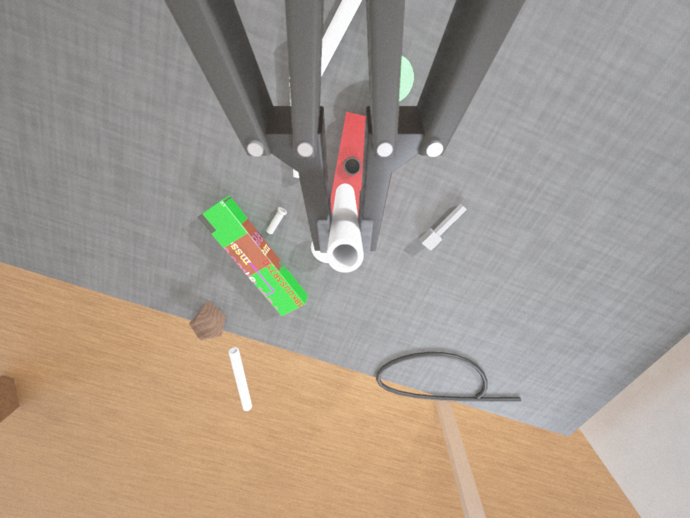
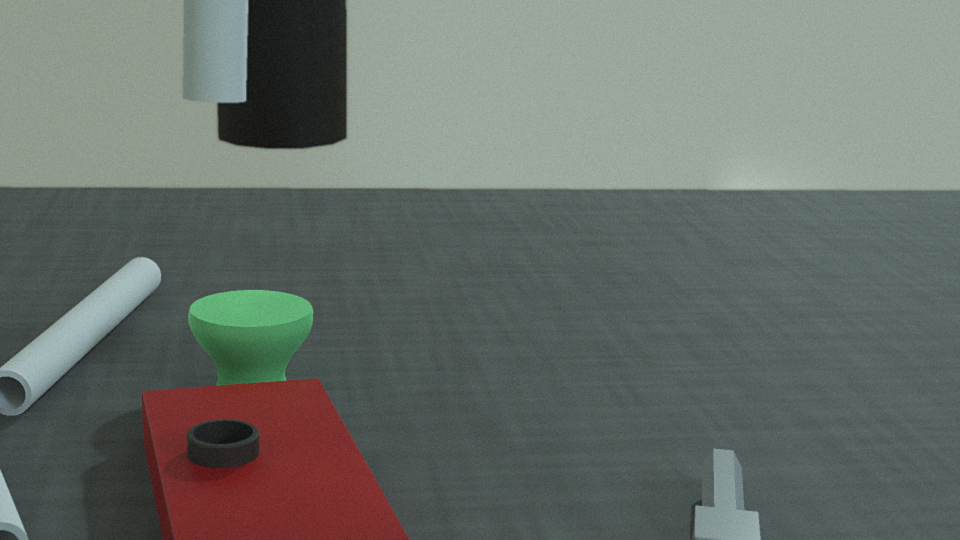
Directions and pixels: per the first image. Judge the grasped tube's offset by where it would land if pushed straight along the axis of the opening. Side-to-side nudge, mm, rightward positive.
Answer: 3.0 mm

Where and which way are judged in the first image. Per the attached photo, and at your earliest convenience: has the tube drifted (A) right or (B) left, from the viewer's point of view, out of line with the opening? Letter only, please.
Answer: B

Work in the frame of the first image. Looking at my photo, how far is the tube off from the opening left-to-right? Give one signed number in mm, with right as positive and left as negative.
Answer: -3.0 mm

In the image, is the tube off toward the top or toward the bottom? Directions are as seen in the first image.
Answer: Bottom

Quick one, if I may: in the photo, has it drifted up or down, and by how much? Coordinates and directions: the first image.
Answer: Down, 6.3 mm

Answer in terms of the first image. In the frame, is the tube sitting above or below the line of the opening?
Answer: Below

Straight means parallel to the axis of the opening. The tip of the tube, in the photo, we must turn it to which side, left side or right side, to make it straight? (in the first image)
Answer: right

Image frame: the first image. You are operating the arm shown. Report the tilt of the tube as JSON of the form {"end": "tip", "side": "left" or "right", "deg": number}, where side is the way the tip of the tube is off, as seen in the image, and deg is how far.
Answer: {"end": "tip", "side": "left", "deg": 2.8}

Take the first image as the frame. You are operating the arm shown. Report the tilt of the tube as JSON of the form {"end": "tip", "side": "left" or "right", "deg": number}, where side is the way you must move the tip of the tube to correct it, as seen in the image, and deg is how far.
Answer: {"end": "tip", "side": "right", "deg": 2.8}

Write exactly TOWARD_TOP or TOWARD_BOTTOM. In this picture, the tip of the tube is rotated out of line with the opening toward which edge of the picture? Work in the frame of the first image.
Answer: TOWARD_BOTTOM

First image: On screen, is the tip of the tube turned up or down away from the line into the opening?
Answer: down
